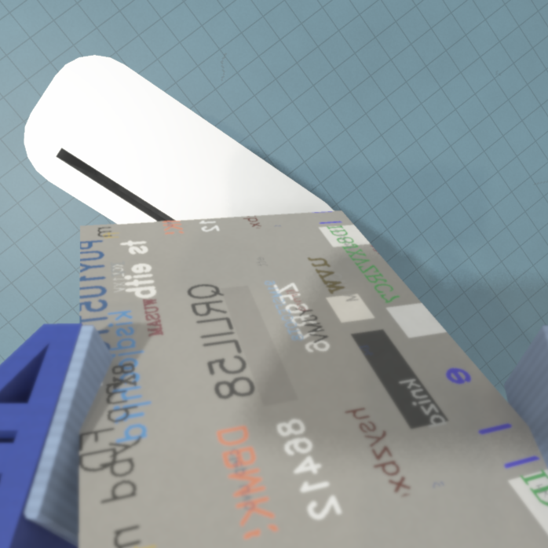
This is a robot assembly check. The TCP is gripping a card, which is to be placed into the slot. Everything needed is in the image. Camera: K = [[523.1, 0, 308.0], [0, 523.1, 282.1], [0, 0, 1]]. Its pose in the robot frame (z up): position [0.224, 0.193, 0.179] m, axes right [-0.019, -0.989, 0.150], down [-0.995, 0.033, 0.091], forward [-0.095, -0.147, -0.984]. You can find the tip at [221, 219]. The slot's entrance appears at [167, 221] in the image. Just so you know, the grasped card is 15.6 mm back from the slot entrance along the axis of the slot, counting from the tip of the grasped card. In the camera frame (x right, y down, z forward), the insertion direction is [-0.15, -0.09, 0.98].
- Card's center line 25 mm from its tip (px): [251, 285]
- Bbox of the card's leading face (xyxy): [87, 210, 335, 229]
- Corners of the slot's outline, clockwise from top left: [61, 146], [270, 280], [264, 289], [55, 156]
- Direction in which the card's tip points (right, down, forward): [-0.33, -0.55, 0.77]
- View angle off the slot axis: 7°
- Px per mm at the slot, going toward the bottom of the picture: 4.3
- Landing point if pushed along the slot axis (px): [222, 220]
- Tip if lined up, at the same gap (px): [158, 219]
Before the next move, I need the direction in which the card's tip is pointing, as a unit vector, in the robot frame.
[0.48, 0.20, -0.86]
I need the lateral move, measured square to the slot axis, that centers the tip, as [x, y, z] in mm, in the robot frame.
[0.1, 12.7, 0.0]
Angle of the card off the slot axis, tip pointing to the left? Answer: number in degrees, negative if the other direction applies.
+12
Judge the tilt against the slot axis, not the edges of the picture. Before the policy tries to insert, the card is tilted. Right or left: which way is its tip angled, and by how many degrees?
Left, 12 degrees
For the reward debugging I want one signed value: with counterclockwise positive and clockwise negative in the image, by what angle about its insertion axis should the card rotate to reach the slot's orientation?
-34°
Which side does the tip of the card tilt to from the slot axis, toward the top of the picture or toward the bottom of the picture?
Up
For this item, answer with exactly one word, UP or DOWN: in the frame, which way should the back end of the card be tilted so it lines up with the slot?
UP
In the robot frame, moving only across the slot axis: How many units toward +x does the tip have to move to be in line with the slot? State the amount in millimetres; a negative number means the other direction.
0
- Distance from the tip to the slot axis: 13 mm
